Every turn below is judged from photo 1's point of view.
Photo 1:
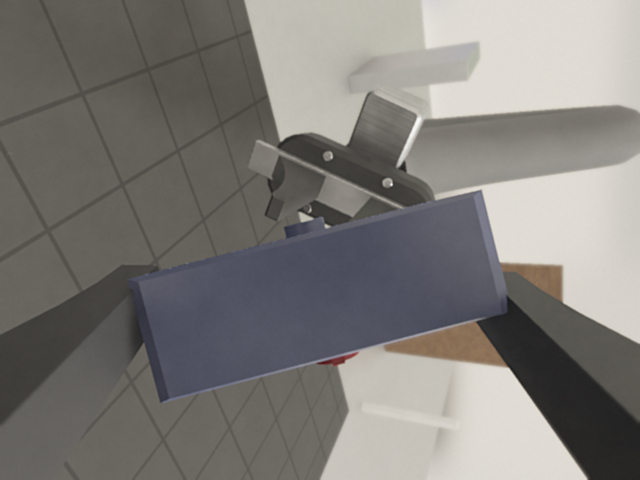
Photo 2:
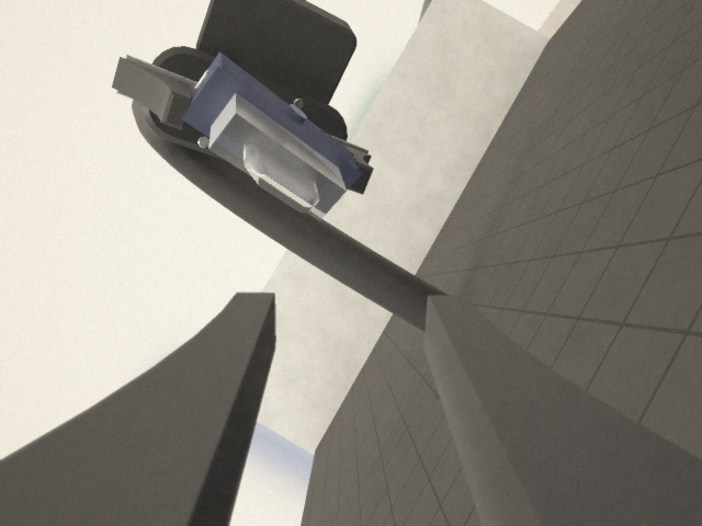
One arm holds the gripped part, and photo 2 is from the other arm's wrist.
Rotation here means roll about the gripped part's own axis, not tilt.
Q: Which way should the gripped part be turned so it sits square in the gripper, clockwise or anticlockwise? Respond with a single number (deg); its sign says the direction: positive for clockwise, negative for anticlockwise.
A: 15.4

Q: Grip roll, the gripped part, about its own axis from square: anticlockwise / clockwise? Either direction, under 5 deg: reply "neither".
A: anticlockwise
